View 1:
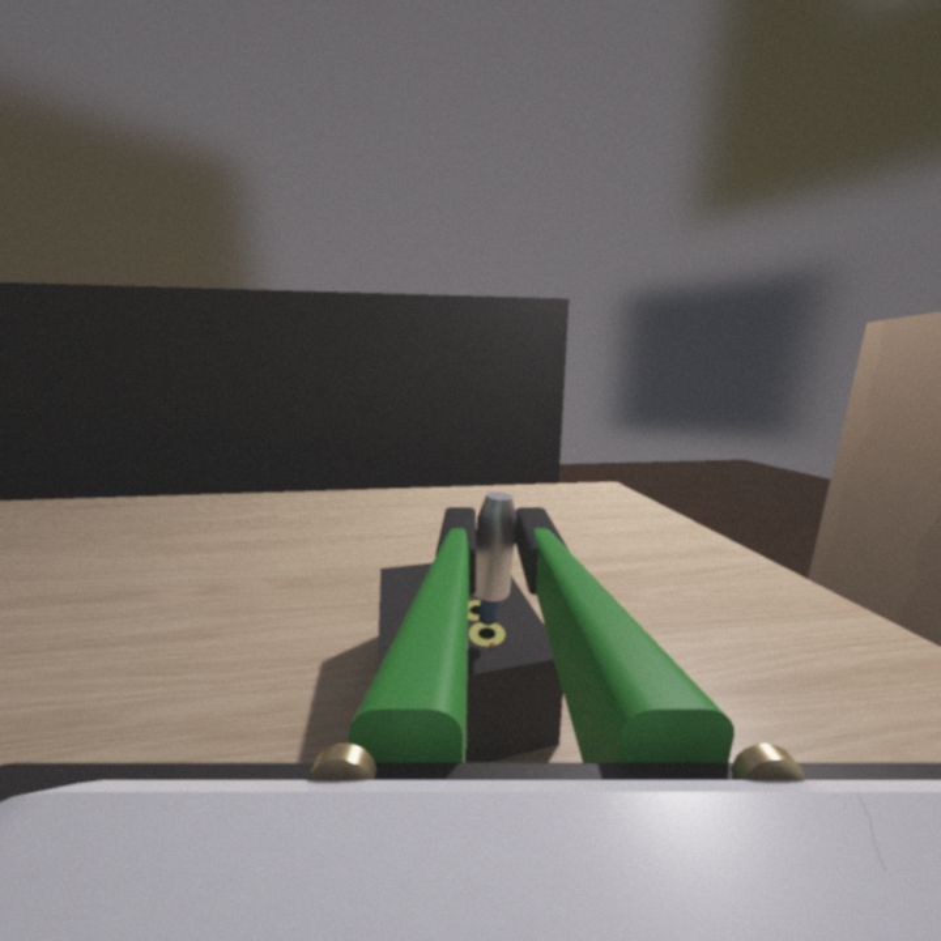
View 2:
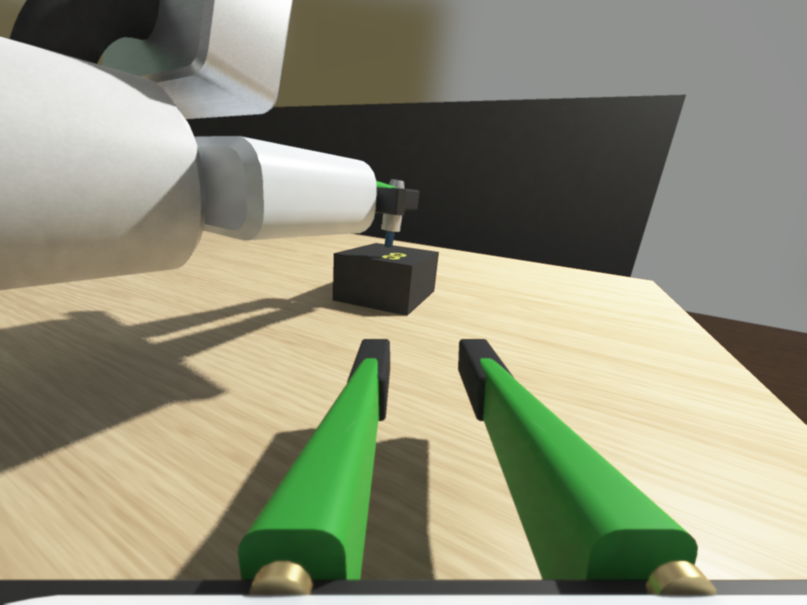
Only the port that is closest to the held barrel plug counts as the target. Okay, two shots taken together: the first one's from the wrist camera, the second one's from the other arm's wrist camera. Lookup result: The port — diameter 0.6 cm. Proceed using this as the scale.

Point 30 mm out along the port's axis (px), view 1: (487, 547)
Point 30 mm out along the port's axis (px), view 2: (394, 210)
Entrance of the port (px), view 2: (391, 257)
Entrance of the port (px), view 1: (486, 633)
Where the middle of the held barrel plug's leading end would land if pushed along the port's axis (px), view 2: (387, 257)
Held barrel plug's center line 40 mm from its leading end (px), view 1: (499, 498)
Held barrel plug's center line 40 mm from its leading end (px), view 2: (397, 181)
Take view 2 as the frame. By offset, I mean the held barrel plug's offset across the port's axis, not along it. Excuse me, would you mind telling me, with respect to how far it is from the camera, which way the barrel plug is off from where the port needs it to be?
Too near the camera
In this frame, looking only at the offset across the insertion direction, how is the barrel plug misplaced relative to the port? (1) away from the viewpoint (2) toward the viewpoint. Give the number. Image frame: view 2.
2
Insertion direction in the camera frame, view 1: [0.00, 0.97, 0.22]
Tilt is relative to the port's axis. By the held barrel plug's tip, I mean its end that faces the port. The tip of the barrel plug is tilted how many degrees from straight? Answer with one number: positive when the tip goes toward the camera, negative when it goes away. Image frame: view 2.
-3°
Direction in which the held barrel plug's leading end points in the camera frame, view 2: [-0.15, 0.93, 0.35]
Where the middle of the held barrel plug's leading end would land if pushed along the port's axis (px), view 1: (486, 641)
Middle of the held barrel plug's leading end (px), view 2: (388, 246)
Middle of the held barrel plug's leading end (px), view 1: (487, 621)
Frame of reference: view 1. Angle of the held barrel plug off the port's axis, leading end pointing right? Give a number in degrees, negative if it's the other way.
-4
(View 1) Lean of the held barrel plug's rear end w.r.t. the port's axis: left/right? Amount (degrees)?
Right, 4°
